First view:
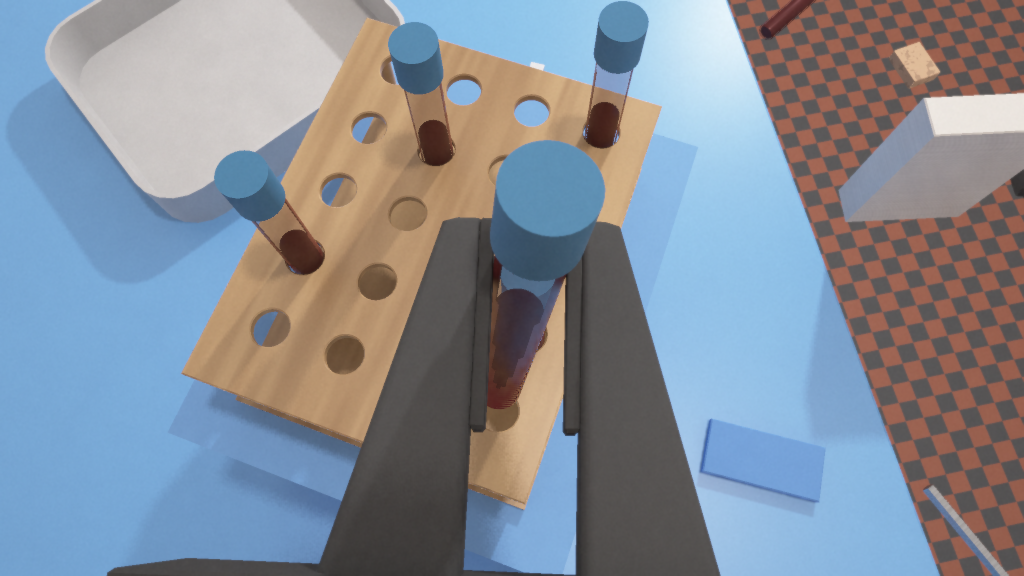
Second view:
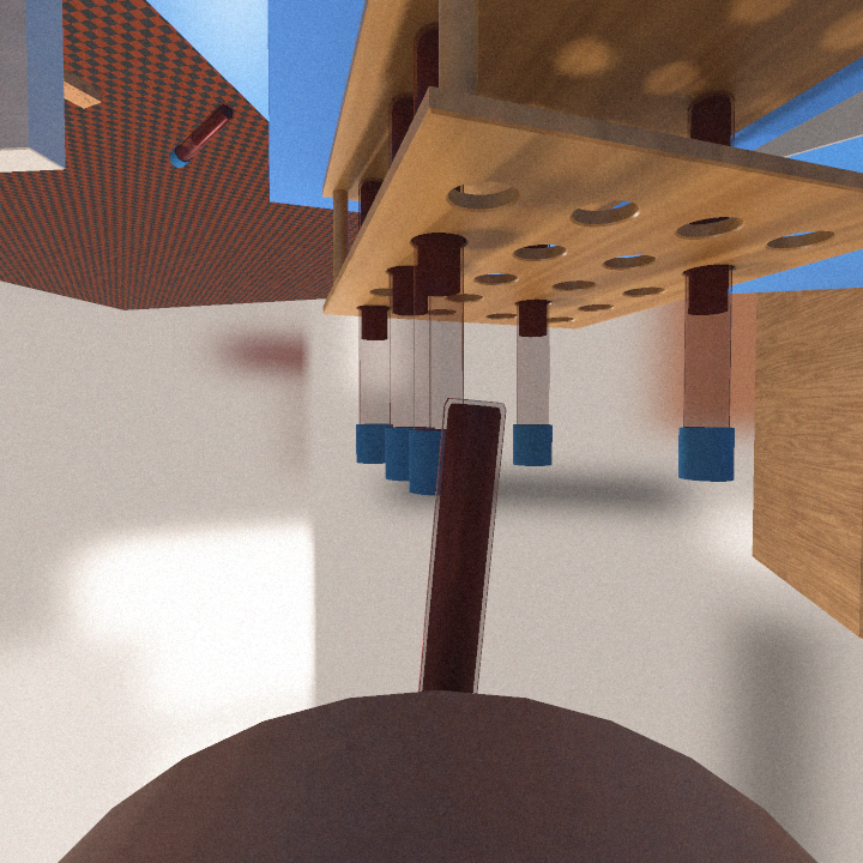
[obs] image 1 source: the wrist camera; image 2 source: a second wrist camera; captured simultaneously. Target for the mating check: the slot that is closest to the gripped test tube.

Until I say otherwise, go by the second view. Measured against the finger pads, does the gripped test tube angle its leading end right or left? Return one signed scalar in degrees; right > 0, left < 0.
5
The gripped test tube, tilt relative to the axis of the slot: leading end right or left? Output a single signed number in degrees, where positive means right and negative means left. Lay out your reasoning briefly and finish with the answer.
Leading end at (475, 400)
30 mm back along its center line: (458, 581)
If it were straight, that would be at (475, 585)
The difference has a component of 17.3 px left
At about 6.1 px/mm, that's 17.3 / 6.1 = 2.8 mm
Its tail end leans asin(2.8 / 30) = 5° that way, so its leading end points right
Answer: 5
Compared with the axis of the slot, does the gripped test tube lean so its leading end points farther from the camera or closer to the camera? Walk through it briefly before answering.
Leading end at (475, 400)
30 mm back along its center line: (458, 581)
If it were straight, that would be at (475, 585)
The difference has a component of 2.8 px farther from the camera
At about 1.97 px/mm, that's 2.8 / 1.97 = 1.4 mm
Its tail end leans asin(1.4 / 30) = 3° that way, so its leading end points closer to the camera
Answer: closer
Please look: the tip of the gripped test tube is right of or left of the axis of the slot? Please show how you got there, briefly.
Leading end at (475, 400), slot at (482, 197)
Gap along the axis ≈ 32.3 mm
Pushed straight in, it lands at (476, 197)
Its miss has a component of 6.5 px left
Scale that way ≈ 6.29 px/mm
Offset = 6.5 / 6.29 = 1.0 mm
Answer: left
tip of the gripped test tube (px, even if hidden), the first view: (498, 388)
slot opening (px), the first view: (498, 410)
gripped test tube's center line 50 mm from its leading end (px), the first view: (518, 312)
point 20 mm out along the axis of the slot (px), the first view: (495, 397)
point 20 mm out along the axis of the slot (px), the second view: (482, 323)
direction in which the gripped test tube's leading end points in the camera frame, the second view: [0.09, -0.99, -0.08]
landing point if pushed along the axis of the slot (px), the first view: (502, 411)
